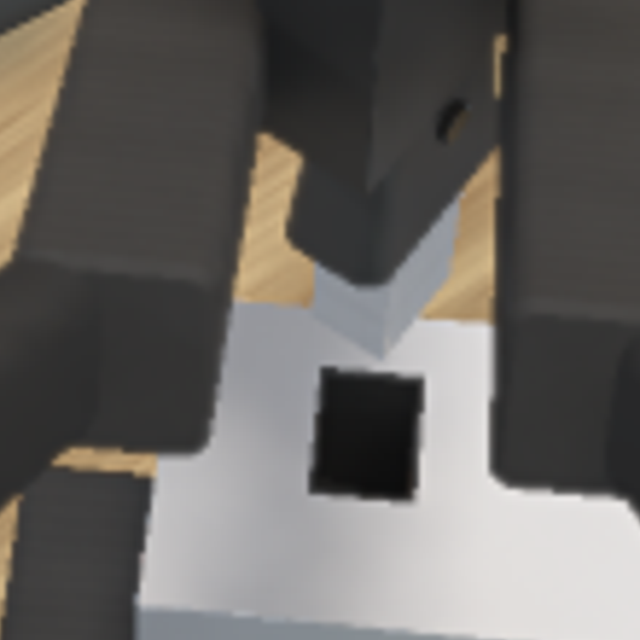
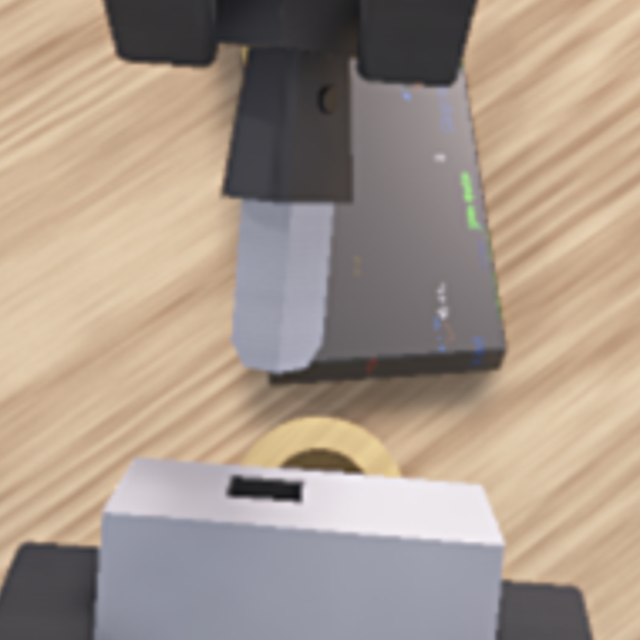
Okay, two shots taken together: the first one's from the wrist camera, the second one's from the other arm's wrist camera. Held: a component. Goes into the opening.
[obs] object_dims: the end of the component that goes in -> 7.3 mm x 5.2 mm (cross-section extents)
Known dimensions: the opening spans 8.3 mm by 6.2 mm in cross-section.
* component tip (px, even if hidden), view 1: (378, 314)
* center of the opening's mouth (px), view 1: (367, 434)
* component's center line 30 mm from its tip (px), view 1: (410, 32)
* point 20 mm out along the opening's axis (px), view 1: (385, 272)
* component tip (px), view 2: (275, 366)
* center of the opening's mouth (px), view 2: (265, 488)
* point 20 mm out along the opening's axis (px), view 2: (282, 270)
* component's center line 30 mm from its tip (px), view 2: (301, 33)
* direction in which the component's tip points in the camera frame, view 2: [-0.08, 0.98, 0.16]
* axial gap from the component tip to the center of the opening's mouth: 10.9 mm
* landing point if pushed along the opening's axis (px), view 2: (266, 482)
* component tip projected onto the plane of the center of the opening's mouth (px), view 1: (369, 399)

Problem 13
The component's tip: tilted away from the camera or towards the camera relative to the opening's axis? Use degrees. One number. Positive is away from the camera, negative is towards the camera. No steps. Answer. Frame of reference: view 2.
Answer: 0

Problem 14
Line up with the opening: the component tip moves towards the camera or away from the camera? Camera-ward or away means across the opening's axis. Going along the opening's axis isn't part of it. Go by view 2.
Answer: towards

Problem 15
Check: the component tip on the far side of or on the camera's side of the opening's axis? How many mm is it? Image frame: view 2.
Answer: far side, 2.4 mm

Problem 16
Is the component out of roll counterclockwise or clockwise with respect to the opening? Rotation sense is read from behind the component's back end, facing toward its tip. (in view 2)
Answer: clockwise
